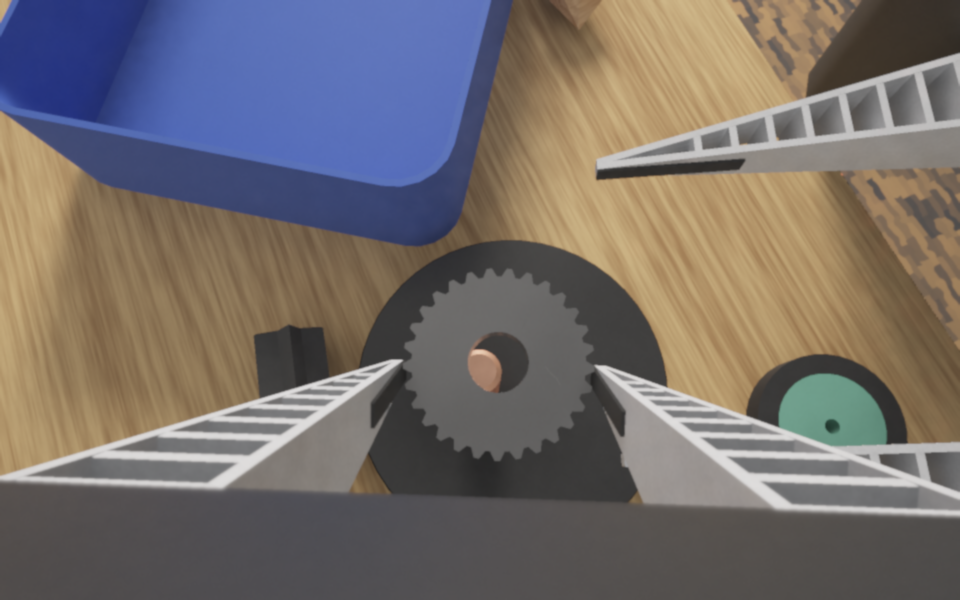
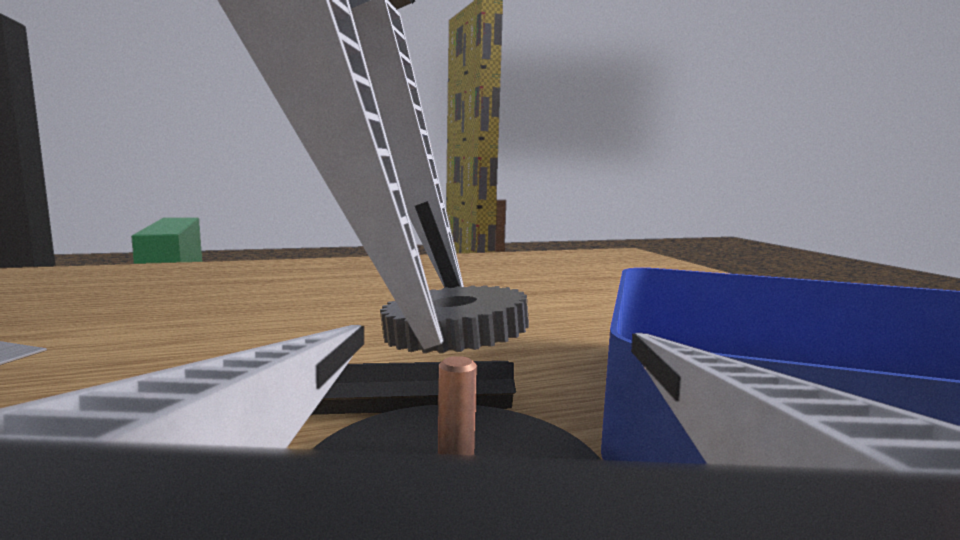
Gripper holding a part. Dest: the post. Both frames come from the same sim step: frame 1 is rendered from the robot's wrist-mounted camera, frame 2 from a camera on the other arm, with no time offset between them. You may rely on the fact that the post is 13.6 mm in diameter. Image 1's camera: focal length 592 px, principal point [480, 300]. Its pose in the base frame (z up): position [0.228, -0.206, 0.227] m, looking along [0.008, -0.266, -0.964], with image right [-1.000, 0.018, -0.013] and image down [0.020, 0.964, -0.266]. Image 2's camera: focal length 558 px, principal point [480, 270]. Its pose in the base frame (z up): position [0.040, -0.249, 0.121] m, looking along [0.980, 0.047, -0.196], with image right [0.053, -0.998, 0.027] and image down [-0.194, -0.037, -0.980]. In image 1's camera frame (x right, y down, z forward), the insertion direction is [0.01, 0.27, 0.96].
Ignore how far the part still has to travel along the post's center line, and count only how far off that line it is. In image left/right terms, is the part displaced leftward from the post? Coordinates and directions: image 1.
No

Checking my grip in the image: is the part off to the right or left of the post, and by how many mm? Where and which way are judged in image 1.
Right, 5.6 mm

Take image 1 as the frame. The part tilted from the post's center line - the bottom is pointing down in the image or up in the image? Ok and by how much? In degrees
7 deg up

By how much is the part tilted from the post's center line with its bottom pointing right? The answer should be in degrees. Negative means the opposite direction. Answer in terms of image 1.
+1

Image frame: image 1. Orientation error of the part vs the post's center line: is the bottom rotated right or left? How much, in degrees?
1 deg right
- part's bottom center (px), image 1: [498, 364]
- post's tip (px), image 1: [479, 371]
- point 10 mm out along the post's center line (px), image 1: [478, 365]
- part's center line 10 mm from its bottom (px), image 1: [498, 362]
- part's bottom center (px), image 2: [456, 329]
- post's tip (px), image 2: [457, 361]
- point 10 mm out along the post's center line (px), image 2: [458, 334]
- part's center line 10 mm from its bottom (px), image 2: [453, 301]
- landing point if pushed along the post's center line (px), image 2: [455, 366]
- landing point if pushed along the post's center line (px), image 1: [497, 371]
